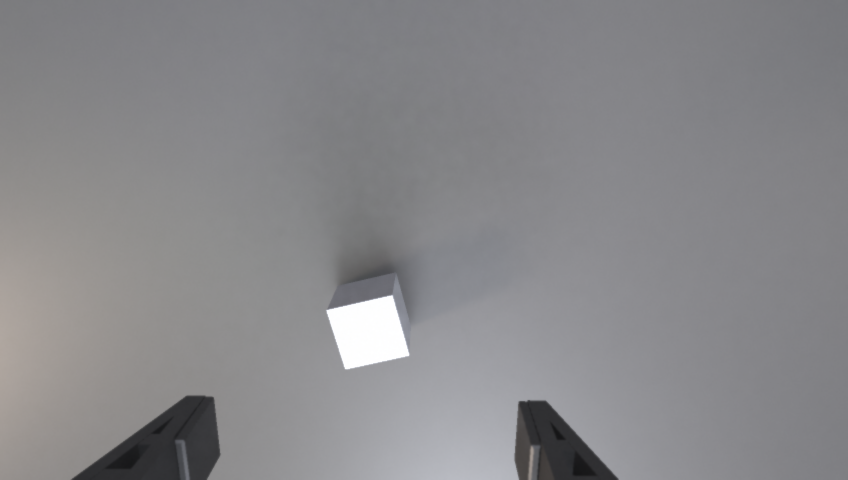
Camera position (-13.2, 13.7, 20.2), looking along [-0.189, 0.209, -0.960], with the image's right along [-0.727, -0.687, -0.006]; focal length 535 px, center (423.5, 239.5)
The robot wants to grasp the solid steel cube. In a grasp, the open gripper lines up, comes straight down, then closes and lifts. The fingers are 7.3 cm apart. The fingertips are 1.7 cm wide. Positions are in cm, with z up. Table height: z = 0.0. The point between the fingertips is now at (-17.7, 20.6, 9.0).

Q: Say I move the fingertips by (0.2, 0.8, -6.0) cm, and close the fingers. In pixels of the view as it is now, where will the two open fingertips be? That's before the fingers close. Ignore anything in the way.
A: (263, 330) and (468, 333)

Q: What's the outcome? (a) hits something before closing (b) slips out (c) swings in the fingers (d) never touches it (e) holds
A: d
